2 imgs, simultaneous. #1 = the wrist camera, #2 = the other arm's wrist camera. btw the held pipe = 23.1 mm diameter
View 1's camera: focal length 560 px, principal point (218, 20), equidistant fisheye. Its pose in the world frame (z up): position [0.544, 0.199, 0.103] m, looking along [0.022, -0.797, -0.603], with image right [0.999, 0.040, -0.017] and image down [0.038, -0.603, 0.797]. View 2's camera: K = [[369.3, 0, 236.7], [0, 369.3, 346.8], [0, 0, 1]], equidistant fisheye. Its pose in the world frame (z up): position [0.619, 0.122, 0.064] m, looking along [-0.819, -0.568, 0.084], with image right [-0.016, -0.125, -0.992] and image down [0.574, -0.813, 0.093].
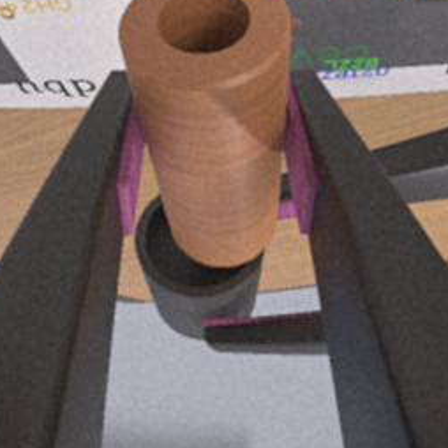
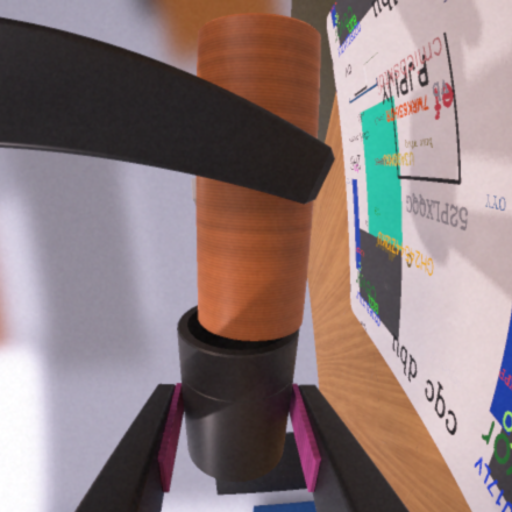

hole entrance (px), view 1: (199, 236)
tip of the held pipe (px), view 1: (223, 217)
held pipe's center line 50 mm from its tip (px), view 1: (208, 68)
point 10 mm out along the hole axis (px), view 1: (198, 217)
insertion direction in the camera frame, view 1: [0.01, 0.71, 0.70]
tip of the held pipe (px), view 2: (250, 315)
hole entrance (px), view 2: (238, 322)
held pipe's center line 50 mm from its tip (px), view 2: (258, 78)
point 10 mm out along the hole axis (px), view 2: (239, 283)
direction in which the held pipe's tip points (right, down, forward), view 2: [-0.02, 0.87, 0.50]
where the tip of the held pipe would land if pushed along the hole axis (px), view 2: (249, 333)
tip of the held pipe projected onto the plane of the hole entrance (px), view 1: (223, 225)
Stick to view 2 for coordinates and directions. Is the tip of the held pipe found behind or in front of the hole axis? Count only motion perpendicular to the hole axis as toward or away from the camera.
in front
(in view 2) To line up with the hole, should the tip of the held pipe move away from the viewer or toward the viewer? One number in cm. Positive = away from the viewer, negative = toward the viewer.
0.51
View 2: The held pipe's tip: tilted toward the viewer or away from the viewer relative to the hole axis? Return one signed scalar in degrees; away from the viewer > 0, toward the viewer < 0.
-2
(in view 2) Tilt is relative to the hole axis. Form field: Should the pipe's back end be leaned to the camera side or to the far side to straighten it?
The back end should be leaned 2° to the camera side.
